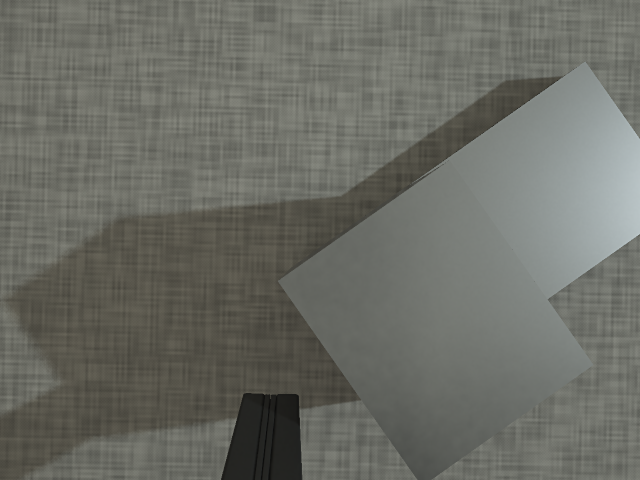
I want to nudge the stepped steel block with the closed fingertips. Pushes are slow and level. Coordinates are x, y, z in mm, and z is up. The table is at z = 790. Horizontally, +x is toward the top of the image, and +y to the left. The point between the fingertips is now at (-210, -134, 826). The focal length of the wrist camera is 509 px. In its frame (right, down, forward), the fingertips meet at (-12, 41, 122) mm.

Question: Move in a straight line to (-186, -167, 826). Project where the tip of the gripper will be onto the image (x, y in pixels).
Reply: (413, 311)

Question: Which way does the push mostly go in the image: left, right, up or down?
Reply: right

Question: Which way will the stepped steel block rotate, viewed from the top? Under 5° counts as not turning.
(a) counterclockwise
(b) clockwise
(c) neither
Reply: c
